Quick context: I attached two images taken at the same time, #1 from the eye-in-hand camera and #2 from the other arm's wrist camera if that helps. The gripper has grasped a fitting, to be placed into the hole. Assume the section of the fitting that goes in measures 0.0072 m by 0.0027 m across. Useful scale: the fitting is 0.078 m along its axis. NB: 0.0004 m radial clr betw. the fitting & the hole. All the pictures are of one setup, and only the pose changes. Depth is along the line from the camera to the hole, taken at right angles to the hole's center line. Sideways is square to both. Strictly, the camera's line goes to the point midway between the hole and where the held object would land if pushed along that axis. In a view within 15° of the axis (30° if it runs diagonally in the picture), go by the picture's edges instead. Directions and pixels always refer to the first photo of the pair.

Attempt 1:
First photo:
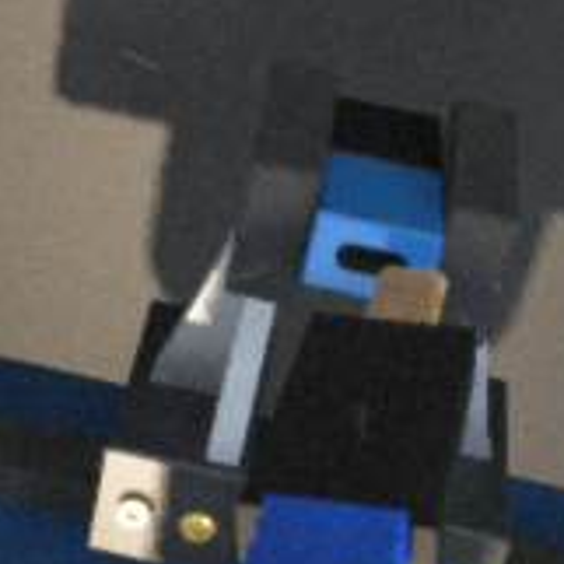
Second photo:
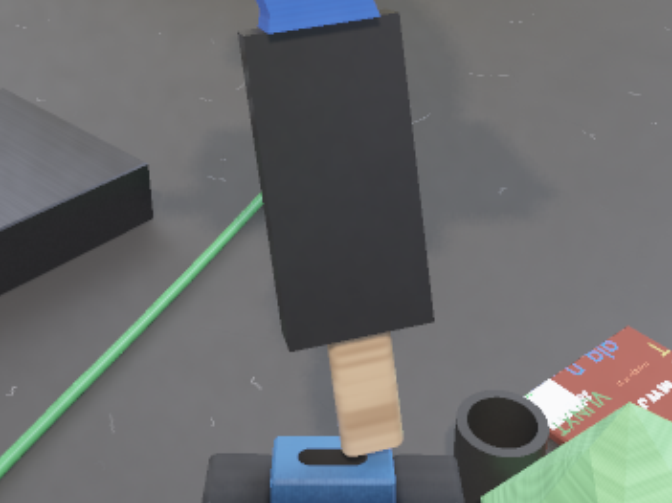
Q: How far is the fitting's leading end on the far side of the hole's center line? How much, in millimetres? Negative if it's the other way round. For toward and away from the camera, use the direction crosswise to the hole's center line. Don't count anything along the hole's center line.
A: 1.0

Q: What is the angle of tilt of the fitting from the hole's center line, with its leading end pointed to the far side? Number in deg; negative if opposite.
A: 2

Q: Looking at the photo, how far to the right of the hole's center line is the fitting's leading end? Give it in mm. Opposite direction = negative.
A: 4.5
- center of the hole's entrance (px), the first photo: (371, 261)

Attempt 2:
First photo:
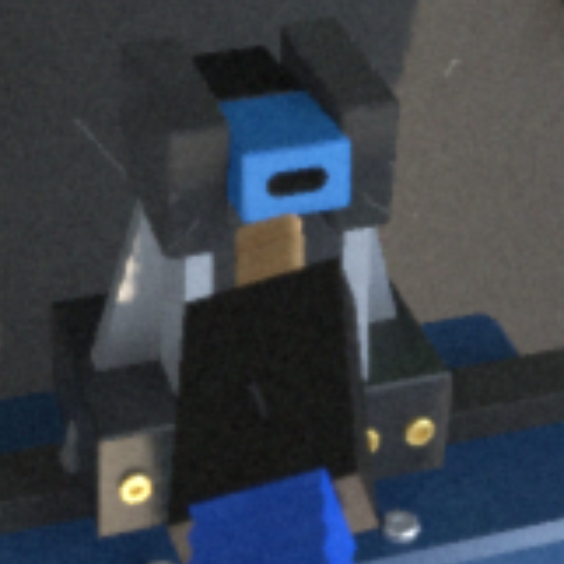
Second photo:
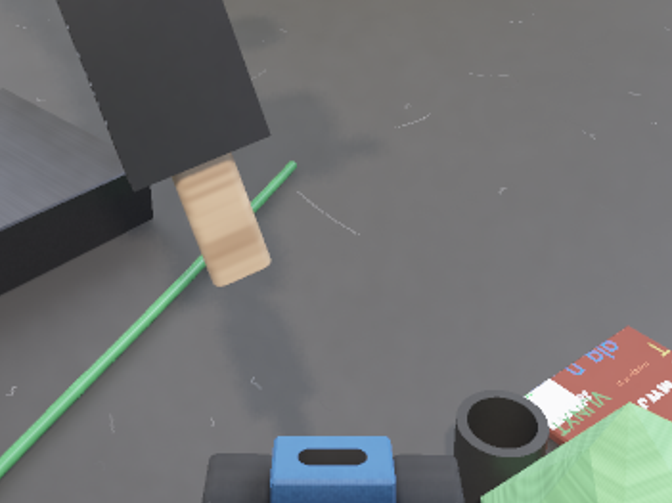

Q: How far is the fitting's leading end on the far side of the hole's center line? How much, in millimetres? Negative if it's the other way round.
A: -10.0

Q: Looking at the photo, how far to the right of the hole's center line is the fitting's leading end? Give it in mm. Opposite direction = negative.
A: -5.8
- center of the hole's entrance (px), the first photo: (297, 181)
